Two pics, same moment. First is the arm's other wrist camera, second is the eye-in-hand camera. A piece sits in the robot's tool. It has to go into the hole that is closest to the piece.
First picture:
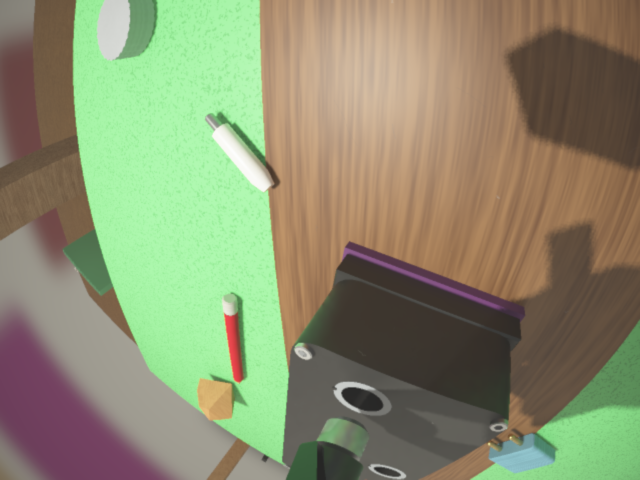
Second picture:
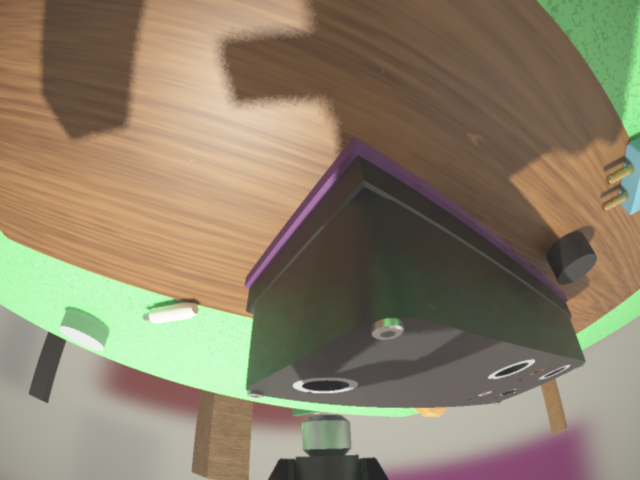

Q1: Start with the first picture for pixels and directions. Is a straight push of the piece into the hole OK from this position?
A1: Yes. It's lined up and straight, so slide it straight in.
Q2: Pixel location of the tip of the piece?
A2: (350, 424)
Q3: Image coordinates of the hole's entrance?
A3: (361, 399)
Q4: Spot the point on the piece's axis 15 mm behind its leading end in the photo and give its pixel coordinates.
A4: (333, 460)
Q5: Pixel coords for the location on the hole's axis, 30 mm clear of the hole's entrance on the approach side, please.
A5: (327, 469)
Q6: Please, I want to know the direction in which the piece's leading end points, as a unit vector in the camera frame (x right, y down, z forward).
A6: [0.43, -0.48, 0.76]
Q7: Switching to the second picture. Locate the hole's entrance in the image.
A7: (325, 386)
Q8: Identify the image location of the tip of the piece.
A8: (326, 416)
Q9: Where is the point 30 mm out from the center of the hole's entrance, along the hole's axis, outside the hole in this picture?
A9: (327, 470)
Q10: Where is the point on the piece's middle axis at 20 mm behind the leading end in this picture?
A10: (327, 473)
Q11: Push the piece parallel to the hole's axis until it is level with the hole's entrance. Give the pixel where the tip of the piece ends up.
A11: (325, 386)
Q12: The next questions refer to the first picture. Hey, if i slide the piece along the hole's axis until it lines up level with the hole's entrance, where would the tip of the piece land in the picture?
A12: (361, 399)
